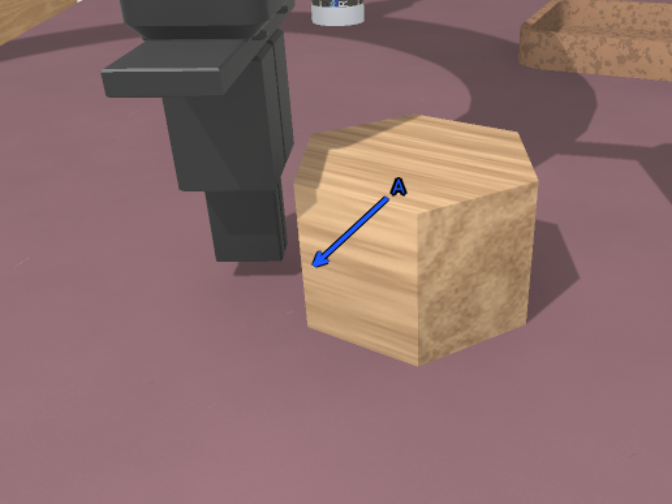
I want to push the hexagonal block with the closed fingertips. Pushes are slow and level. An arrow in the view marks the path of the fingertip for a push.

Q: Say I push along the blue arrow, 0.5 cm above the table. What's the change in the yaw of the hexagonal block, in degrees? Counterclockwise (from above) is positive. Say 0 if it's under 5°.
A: 40
